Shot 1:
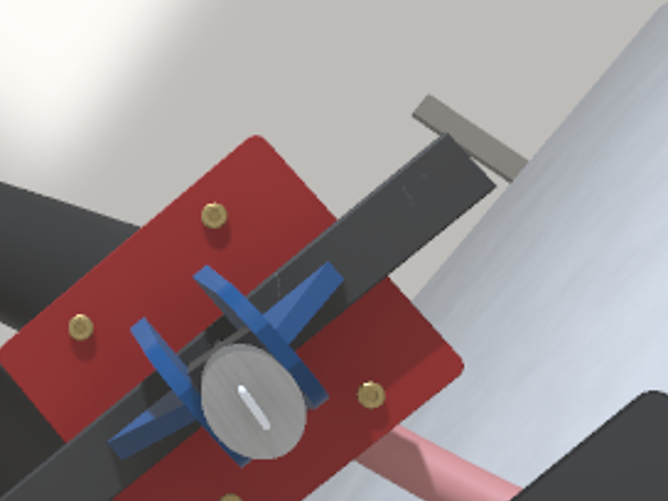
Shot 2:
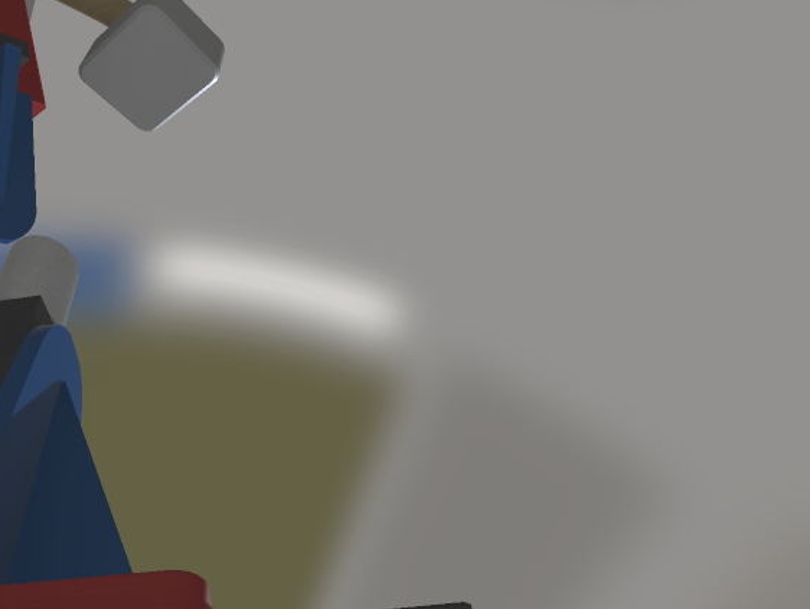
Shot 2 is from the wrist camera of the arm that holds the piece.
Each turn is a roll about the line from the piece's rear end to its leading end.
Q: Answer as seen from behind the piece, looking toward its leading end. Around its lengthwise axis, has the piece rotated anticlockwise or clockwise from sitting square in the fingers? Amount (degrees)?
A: Anticlockwise, 5°
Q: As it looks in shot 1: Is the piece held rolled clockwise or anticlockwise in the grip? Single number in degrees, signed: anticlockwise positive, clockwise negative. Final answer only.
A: -5
